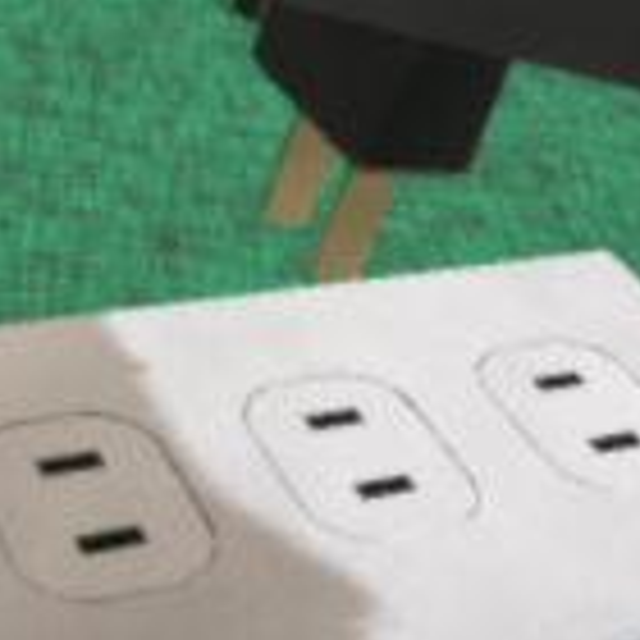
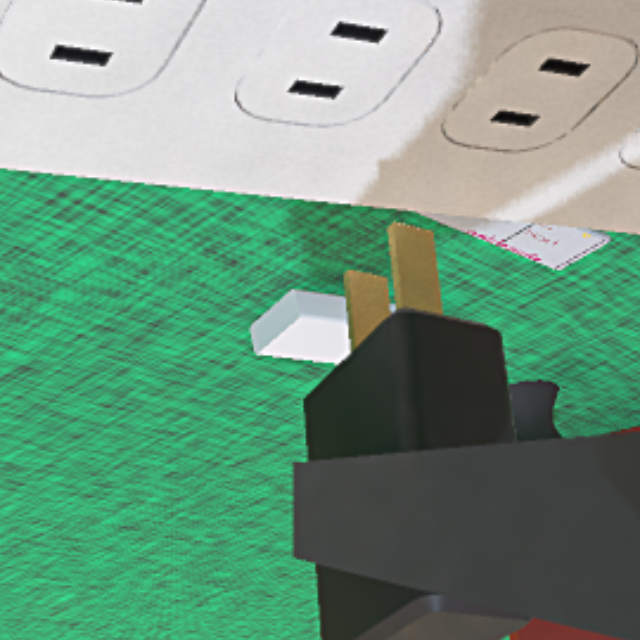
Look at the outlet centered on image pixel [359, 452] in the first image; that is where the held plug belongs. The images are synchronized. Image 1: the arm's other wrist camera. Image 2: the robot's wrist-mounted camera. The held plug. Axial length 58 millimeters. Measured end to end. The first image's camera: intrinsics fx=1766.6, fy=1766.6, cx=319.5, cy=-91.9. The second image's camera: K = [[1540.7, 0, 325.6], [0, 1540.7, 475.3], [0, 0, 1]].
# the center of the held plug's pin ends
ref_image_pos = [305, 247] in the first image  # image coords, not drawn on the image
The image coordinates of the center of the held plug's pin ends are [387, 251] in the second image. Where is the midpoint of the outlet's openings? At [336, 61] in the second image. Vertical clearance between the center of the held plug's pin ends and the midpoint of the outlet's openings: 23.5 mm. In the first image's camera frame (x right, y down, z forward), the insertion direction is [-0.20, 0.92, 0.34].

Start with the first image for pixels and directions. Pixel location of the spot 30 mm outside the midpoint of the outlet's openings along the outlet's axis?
[413, 239]
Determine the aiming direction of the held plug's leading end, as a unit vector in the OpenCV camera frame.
[-0.32, 0.91, 0.27]
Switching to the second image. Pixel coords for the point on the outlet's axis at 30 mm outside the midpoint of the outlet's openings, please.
[383, 252]
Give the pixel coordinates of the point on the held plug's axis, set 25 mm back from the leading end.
[403, 412]
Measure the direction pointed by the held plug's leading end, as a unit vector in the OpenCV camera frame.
[-0.07, -0.91, 0.41]
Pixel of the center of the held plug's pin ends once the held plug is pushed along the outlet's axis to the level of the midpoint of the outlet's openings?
[352, 109]
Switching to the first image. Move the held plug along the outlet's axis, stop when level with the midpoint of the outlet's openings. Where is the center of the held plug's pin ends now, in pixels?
[267, 411]
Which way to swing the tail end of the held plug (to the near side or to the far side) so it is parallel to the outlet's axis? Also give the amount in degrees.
near side, 5.0°
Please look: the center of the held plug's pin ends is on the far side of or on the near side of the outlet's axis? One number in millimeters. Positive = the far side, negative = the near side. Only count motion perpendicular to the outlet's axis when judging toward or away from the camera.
+3.1
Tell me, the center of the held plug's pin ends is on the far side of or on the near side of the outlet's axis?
far side
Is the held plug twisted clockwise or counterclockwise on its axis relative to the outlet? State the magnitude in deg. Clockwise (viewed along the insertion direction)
0.0°
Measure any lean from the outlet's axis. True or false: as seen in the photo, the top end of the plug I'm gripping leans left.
False
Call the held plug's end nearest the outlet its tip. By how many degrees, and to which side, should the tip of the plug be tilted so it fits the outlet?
6.7° to the right
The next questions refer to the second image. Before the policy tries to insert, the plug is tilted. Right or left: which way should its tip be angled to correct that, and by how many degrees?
Left, 6.7 degrees
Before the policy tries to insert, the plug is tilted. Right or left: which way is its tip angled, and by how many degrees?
Right, 6.7 degrees
